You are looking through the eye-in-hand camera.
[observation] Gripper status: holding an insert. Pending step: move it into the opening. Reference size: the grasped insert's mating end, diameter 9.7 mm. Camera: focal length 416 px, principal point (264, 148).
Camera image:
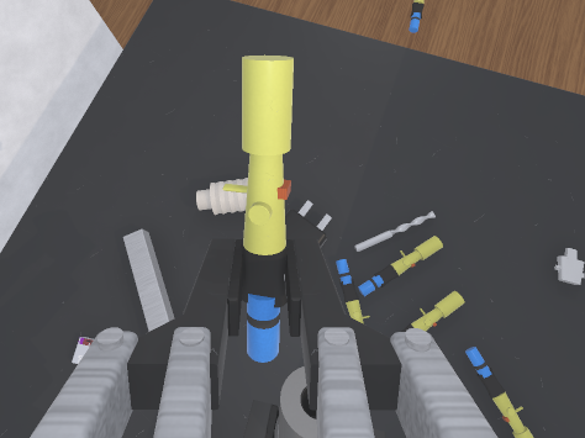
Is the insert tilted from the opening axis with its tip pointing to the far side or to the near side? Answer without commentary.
near side
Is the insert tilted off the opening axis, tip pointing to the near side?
yes
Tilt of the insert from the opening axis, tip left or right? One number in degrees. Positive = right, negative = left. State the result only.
1
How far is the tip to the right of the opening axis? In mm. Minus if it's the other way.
-18.4
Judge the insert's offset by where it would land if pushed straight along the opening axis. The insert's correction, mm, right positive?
18.4 mm
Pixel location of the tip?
(262, 350)
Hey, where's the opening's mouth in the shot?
(318, 400)
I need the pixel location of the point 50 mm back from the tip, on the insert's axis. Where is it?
(265, 198)
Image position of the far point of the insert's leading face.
(264, 338)
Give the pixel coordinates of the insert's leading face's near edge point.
(260, 362)
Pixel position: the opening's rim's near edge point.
(318, 418)
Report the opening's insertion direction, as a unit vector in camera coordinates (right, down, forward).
[-0.01, 0.88, 0.47]
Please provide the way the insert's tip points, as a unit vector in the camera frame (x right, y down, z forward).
[-0.01, 0.95, 0.31]
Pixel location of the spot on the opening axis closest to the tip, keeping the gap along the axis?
(324, 351)
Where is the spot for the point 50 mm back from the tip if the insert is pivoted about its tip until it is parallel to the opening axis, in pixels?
(263, 216)
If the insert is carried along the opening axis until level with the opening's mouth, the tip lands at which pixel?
(262, 399)
